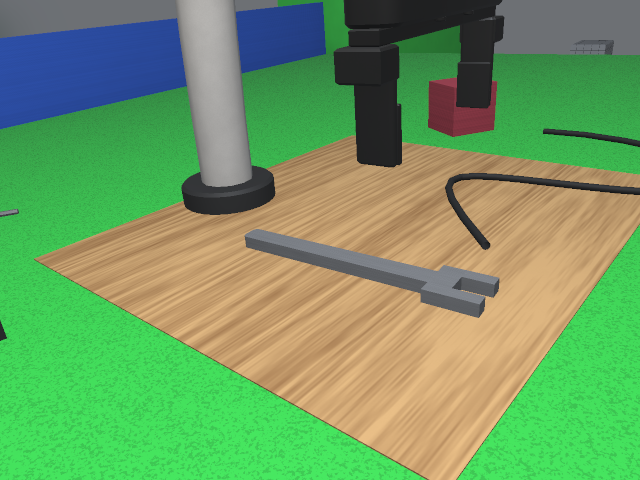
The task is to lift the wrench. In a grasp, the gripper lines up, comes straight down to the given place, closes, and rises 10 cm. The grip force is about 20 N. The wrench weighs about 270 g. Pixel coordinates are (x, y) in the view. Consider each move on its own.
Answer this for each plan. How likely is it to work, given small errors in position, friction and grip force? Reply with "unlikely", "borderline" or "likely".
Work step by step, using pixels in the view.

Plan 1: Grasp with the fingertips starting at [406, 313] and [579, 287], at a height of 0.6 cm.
Way in: clear.
The fingers overlap it by 0.4 cm from their tips.
They meet a corner or a slope.
That's too steep for friction to hold.
Answer: unlikely

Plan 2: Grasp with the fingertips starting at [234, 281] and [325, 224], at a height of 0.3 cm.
Way in: clear.
The fingers overlap it by 0.6 cm from their tips.
Width at the pads: 1.6 cm
Once gripped, the pads press on it head-on.
Weight: about 270 g
Center of mass: [364, 266], 6.8 cm horizontally from the middle of where it's gripped
The pads can hold that.
Answer: likely

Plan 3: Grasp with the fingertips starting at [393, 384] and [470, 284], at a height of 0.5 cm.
Way in: a finger hits the wrench at [457, 275].
Answer: unlikely
